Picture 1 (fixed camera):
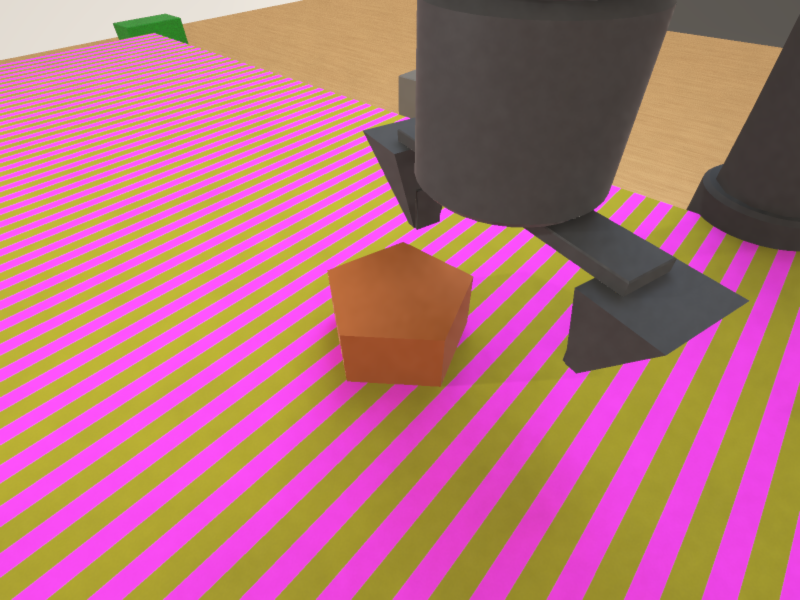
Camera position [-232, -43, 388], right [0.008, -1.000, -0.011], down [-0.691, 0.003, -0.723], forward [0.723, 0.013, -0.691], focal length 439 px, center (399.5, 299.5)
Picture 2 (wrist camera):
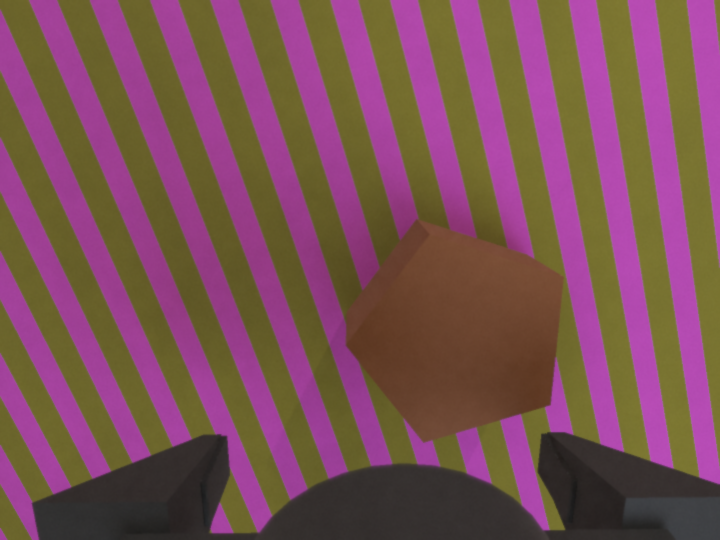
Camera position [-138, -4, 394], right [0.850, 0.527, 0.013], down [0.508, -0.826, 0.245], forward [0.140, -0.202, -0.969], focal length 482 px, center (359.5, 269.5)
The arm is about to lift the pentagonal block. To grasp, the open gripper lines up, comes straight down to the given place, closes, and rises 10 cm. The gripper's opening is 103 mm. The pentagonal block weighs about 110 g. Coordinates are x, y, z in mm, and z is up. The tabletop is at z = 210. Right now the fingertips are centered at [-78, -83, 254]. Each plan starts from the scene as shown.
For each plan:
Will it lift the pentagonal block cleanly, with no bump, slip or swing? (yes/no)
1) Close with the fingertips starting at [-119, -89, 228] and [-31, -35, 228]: yes
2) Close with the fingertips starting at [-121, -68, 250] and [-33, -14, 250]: no
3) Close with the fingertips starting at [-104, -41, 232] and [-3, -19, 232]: no
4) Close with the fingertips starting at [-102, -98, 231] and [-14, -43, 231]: no
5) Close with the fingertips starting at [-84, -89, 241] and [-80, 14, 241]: yes
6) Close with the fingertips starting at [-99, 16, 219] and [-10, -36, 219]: no
